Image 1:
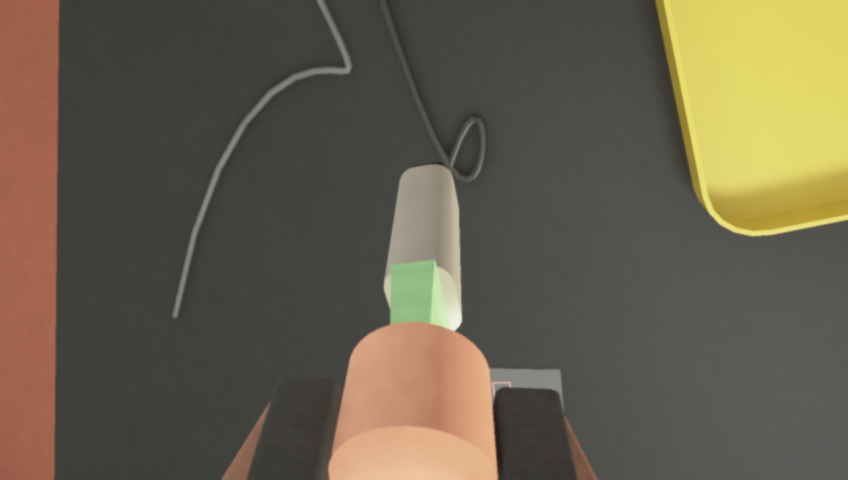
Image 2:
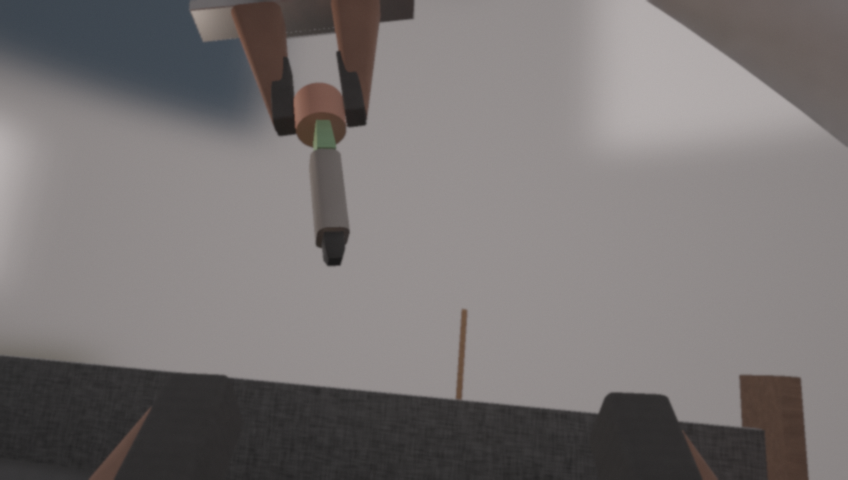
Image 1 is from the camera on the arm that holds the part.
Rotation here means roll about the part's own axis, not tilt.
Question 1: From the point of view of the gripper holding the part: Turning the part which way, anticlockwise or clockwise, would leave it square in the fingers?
clockwise
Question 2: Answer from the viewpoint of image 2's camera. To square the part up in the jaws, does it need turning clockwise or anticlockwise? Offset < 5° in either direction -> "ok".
anticlockwise
